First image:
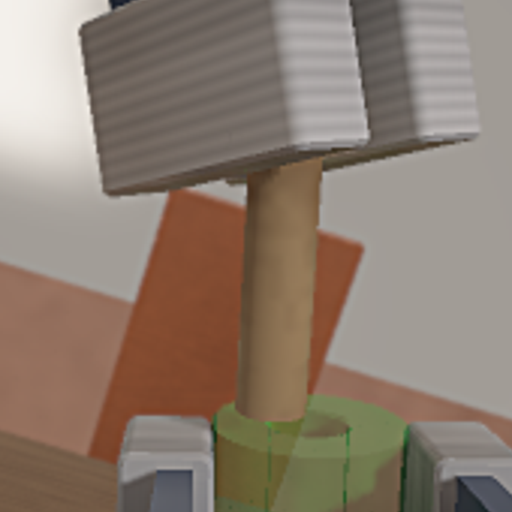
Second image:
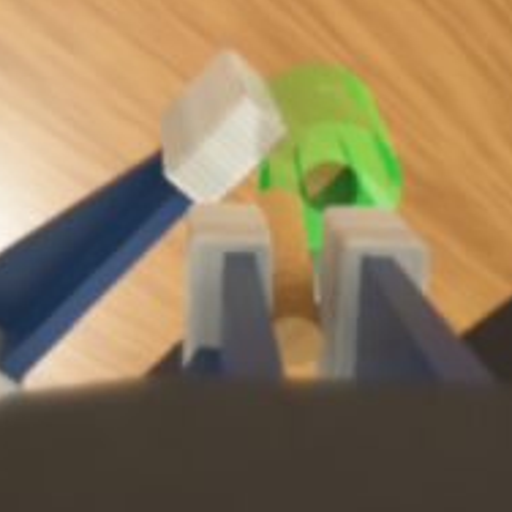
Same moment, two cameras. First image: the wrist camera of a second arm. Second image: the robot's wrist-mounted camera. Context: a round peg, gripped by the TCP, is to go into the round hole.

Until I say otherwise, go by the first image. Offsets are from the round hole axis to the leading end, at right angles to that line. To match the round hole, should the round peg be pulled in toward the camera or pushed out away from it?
Pushed out
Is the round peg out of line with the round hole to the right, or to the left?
left
